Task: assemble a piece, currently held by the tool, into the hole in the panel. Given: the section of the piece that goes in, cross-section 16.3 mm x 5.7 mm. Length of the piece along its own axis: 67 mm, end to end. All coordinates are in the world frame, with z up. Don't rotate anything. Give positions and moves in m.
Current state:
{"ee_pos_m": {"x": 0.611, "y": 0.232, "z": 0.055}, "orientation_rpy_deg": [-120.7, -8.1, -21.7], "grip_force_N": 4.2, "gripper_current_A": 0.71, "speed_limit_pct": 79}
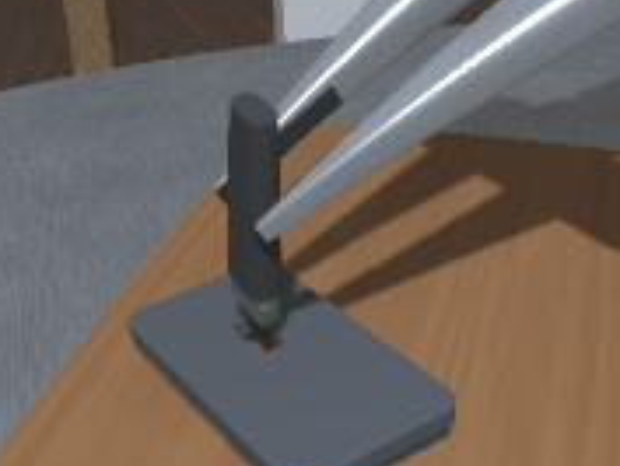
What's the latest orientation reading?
[-120.7, -8.1, -21.7]
